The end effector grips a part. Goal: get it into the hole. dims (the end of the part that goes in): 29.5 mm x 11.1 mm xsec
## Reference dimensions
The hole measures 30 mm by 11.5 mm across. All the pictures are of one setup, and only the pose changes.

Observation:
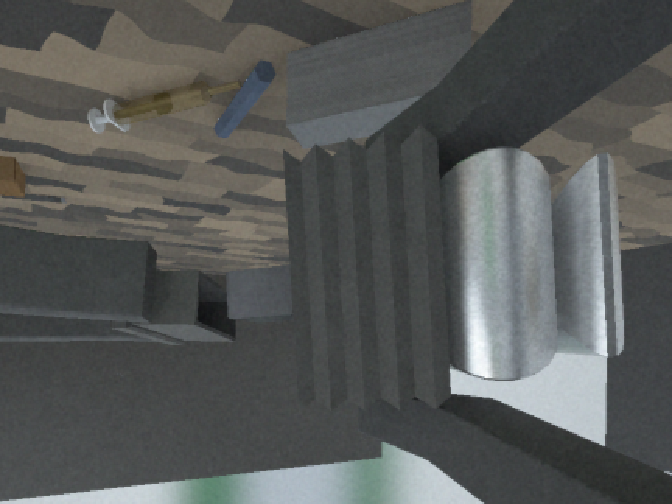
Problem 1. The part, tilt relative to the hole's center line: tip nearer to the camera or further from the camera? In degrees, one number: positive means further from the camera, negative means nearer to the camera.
-5
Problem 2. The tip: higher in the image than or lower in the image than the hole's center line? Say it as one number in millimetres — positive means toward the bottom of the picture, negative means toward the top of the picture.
-2.6
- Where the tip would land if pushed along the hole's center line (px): (210, 300)

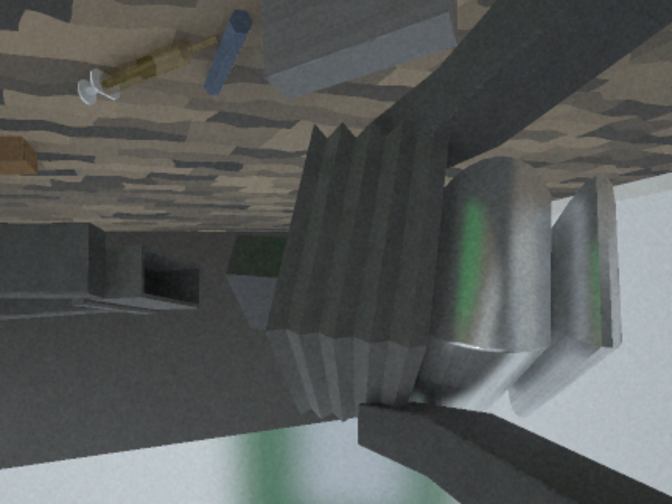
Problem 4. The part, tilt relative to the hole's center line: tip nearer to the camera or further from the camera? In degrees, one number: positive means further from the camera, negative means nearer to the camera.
-6
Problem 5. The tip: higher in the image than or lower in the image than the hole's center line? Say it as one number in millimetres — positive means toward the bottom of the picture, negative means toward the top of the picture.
+2.8
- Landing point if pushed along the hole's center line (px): (167, 289)

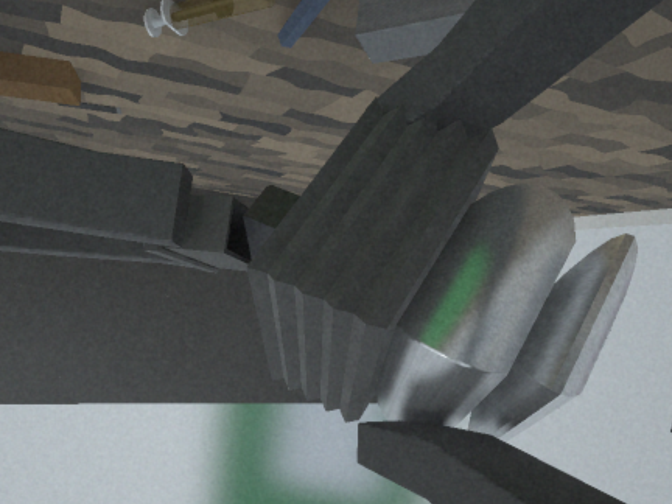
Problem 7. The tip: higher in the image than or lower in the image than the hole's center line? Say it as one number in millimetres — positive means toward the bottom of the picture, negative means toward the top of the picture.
-0.6
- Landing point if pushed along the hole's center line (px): (249, 237)
